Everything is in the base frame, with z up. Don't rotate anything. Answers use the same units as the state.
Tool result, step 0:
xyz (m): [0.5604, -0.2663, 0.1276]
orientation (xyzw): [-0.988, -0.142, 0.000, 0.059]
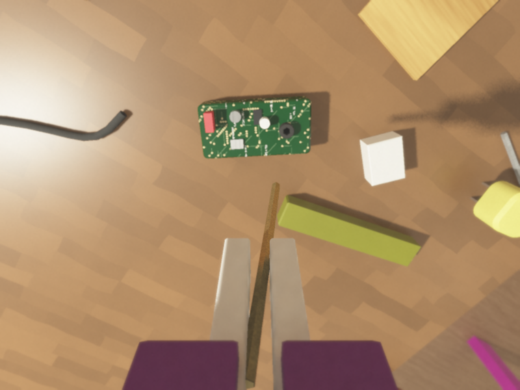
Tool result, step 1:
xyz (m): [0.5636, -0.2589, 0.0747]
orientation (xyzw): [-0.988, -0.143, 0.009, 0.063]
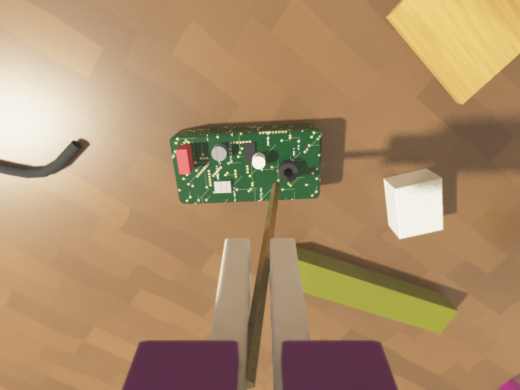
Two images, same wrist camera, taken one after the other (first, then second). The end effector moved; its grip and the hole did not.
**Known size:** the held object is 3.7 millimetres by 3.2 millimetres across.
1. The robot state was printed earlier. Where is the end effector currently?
[0.5636, -0.2589, 0.0747]
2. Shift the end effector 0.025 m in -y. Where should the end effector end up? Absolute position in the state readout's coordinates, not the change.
[0.5636, -0.2839, 0.0747]
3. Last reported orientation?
[-0.988, -0.143, 0.009, 0.063]
